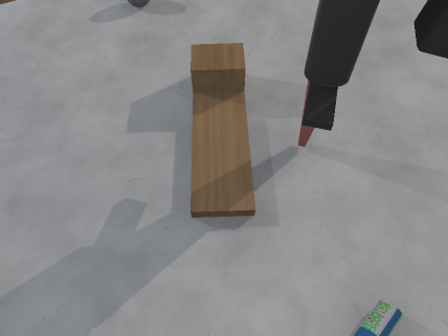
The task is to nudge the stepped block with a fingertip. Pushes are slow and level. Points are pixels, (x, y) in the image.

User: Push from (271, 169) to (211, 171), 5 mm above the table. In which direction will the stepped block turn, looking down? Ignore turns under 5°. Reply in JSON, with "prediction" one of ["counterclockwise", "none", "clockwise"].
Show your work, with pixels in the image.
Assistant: In the image, it goes mostly left.
The center of mass is at (219, 106). Projected to the push's height, it's at (219, 112).
The push's line passes below the center of mass.
Pushing left, below the center of mass, turns it clockwise.
Answer: {"prediction": "clockwise"}
